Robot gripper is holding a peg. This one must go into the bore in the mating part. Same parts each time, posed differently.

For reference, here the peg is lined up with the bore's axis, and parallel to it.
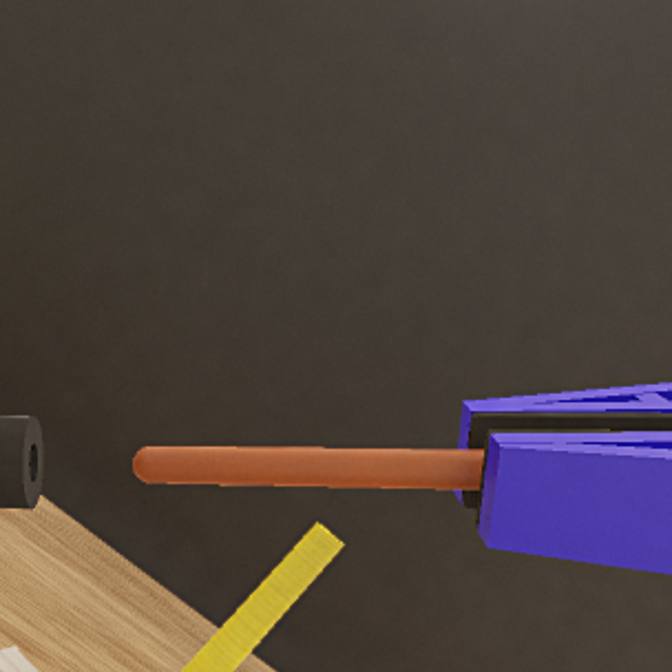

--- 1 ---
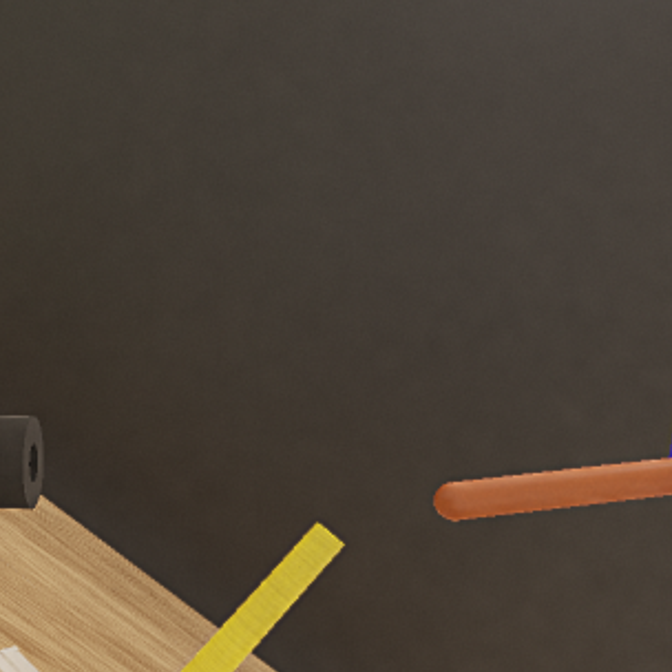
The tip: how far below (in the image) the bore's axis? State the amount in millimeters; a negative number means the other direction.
4.7

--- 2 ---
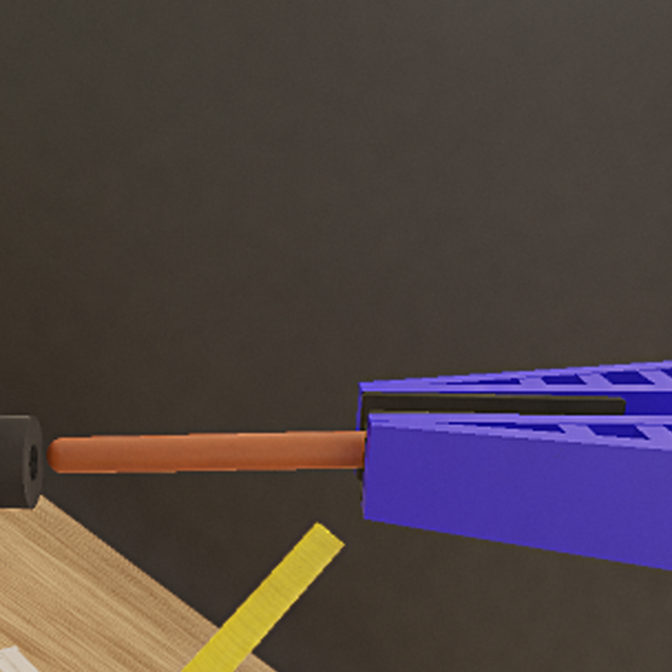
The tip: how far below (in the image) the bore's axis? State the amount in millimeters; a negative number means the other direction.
-1.0

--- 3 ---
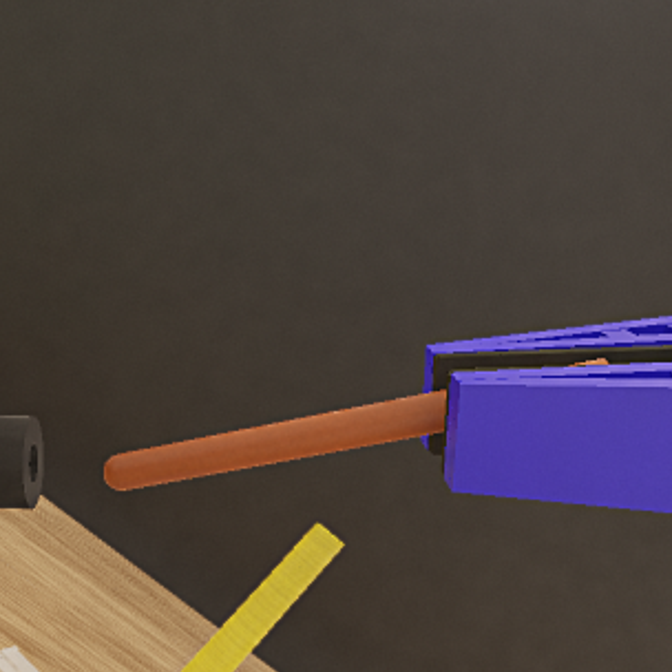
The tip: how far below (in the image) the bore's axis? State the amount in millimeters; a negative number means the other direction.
1.7

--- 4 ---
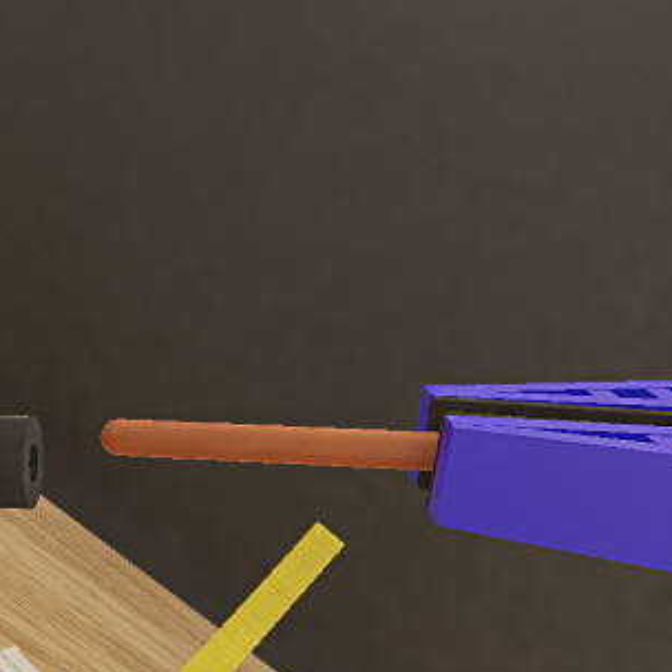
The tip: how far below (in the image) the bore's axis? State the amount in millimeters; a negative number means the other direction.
-4.0

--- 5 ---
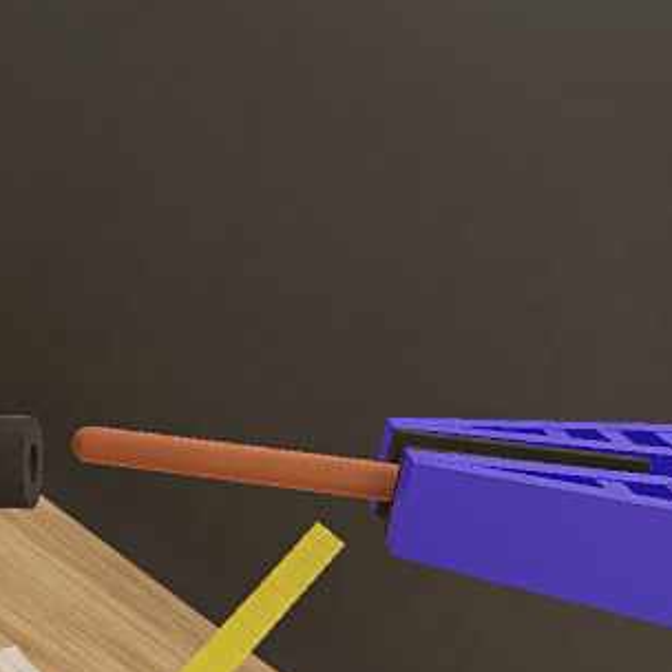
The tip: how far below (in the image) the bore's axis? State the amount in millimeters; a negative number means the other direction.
-3.2

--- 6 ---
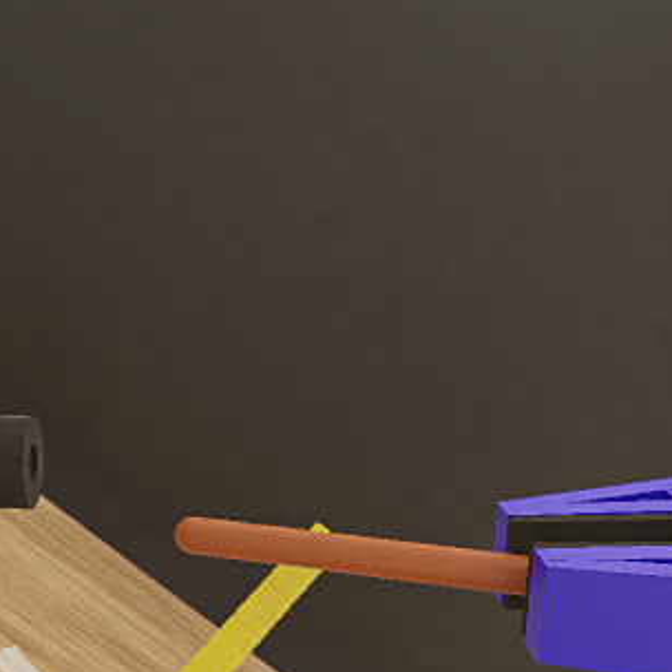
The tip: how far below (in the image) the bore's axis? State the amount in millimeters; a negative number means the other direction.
9.9

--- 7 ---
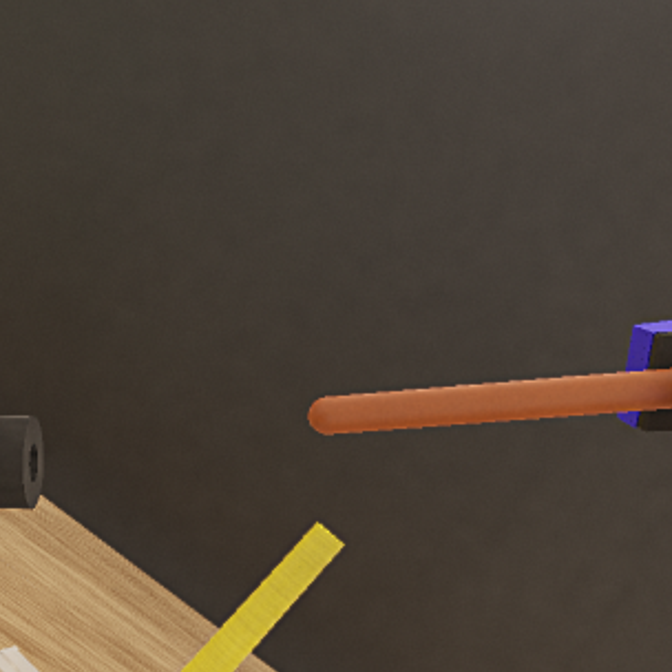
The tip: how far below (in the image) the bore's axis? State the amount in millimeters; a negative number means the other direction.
-7.1
